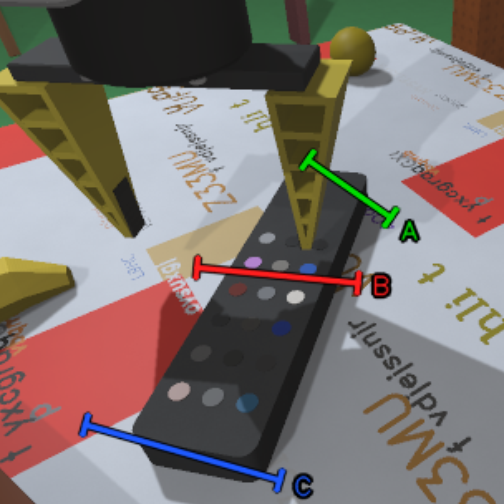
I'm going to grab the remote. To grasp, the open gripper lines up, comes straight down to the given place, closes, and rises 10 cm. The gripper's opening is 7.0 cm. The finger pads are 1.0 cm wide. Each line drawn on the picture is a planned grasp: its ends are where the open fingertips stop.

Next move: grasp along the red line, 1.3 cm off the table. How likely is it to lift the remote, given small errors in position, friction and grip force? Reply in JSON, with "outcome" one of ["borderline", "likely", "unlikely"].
{"outcome": "likely"}
